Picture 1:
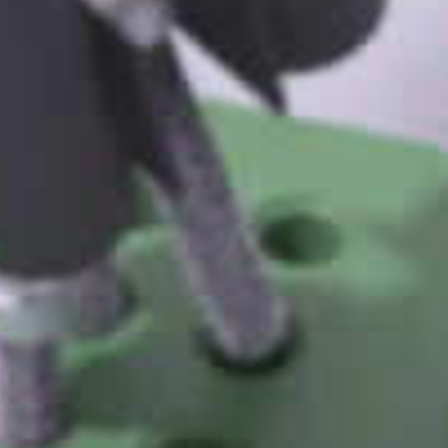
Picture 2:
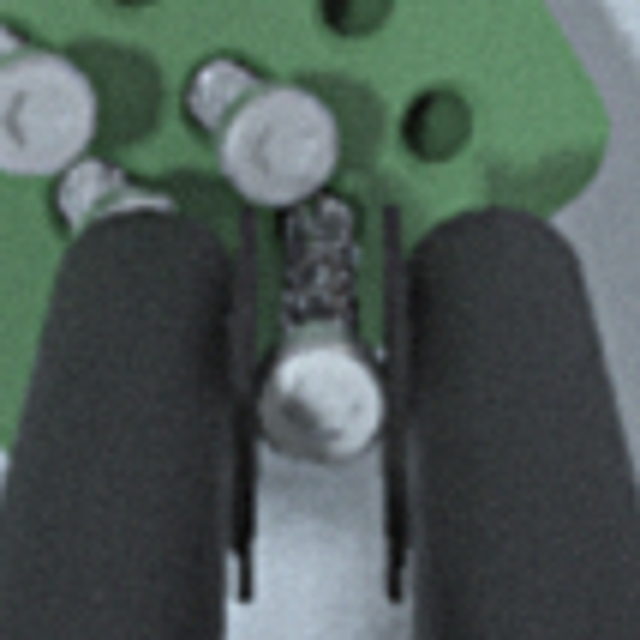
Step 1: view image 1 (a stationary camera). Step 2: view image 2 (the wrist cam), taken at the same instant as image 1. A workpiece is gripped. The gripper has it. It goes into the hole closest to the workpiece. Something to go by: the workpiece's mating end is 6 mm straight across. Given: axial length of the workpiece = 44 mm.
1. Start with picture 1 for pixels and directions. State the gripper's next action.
Tilt the workpiece's back end 14.4° right and 10.0° away from the camera, pivoting on its tip. Then slide it straight in.

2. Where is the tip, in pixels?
(249,330)

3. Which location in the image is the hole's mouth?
(249,339)

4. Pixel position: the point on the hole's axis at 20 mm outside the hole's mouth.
(252,148)

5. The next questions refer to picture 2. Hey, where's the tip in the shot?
(320,228)

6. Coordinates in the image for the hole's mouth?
(316,225)

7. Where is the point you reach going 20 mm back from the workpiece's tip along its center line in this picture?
(320,299)

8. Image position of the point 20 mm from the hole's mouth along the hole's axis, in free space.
(391,298)

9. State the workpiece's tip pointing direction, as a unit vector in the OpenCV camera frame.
[0.00, -0.24, 0.97]

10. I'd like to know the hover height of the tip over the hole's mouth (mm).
0.9 mm

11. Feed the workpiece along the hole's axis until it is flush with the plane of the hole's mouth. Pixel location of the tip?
(316,225)

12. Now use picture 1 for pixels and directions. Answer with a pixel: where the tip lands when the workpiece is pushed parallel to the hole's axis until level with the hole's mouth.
(249,339)
